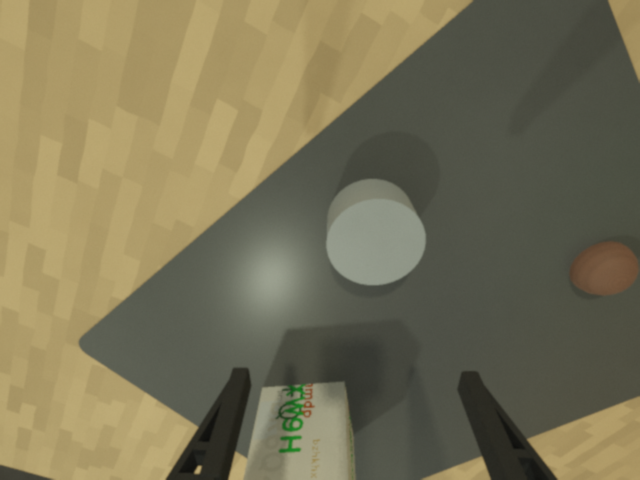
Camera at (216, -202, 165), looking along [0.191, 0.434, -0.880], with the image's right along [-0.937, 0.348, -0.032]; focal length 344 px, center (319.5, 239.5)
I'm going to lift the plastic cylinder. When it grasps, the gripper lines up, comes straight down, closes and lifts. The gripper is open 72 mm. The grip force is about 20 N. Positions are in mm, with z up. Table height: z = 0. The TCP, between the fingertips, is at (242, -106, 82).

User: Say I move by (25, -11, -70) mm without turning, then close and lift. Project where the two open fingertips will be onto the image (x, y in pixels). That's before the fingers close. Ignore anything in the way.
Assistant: (227, 264) and (363, 265)

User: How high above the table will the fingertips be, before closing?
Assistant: 12 mm

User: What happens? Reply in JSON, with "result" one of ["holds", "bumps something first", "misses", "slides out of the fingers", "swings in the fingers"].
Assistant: {"result": "bumps something first"}
